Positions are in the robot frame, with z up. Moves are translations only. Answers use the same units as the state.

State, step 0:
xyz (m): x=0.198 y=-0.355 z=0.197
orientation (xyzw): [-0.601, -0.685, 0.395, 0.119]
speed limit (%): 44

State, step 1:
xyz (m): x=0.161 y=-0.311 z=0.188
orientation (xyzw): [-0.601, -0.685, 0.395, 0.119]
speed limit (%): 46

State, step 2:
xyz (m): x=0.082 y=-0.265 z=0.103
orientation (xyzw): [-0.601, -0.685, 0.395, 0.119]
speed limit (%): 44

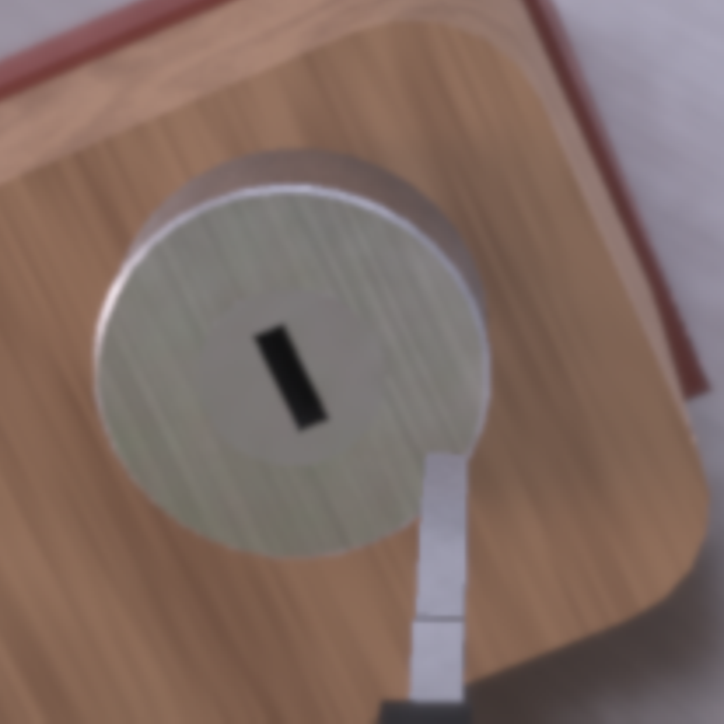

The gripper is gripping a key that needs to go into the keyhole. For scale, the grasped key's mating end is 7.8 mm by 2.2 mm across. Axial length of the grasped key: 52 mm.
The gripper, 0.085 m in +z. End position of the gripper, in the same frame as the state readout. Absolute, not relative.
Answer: x=0.082 y=-0.265 z=0.188
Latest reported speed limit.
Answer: 44%
